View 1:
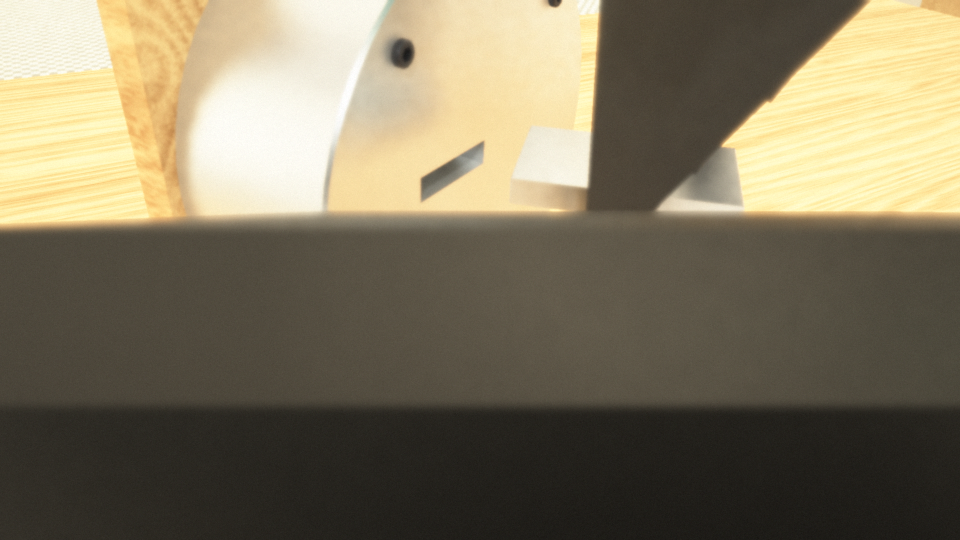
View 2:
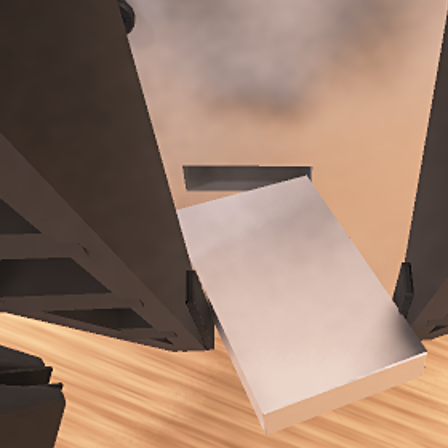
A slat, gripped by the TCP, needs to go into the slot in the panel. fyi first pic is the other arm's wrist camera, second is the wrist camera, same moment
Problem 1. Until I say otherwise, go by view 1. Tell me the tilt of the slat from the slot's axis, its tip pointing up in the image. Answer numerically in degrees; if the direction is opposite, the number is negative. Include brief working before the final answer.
Tip at (520, 162)
30 mm back along its center line: (688, 182)
If it were straight, that would be at (677, 211)
The difference has a component of 33.2 px up in the image
At about 5.95 px/mm, that's 33.2 / 5.95 = 5.6 mm
Its back end leans asin(5.6 / 30) = 11° that way, so its tip points down in the image
So: -11
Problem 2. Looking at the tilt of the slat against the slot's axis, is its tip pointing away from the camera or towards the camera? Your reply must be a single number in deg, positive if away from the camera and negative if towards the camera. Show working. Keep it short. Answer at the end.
If it were straight, the slat would be seen about 65° from end-on
It's seen about 83° from end-on
Its back end leans 83 - 65 = 18° away from the camera, so its tip points towards the camera
So: -18
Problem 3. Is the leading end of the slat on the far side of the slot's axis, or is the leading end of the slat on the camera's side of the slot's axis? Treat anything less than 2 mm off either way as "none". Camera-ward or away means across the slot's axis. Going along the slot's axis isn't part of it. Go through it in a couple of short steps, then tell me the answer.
View 1: tip at (520, 162), slot at (454, 170)
View 2: tip at (241, 205), slot at (248, 178)
Let g be the gap along the axis, d the offset away from view 1's camera, and s the offset downward in view 1
s ≈ -5.3 mm
In view 1 it looks 11.1 mm out along the axis: 0.87 g + 0.5 d + 0.01 s = 11.1
In view 2 it looks -1.1 mm across the axis (right is positive): 0.9 d - 0.43 s = -1.1
Solving: g = 15.0 mm, d = -3.8 mm
So: camera's side
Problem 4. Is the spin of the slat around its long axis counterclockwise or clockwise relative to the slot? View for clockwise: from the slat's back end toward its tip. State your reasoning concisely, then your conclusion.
Across its tip, its midline runs from (519, 174) to (521, 150)
Matched to the slot, that would run from (519, 174) to (521, 149)
So it's rolled about 2° counterclockwise
So: counterclockwise
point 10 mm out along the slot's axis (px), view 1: (496, 184)
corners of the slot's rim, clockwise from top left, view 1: (420, 177), (484, 139), (483, 163), (420, 203)
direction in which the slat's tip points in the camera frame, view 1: [-0.98, -0.14, 0.16]
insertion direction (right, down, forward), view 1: [-0.84, -0.33, 0.43]
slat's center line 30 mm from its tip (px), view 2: (320, 345)
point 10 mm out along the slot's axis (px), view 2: (248, 216)
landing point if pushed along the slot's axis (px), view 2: (242, 146)
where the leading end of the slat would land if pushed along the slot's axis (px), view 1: (452, 141)
